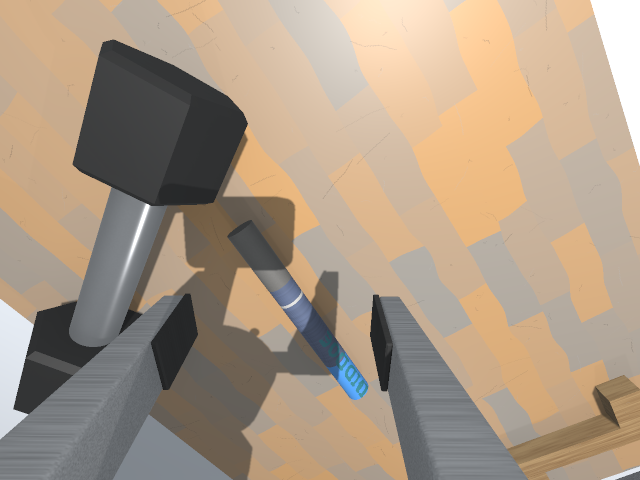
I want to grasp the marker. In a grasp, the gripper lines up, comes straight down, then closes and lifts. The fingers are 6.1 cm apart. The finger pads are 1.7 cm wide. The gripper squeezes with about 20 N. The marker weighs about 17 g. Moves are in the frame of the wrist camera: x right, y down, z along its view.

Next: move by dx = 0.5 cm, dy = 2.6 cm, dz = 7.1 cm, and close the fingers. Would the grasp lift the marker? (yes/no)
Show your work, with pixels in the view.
Open fingertips: (253, 331) and (360, 331)
Their height above the table: 2.6 cm
Way in: clear.
Between the pads: nothing. They close 1.0 cm short of it.
Answer: no
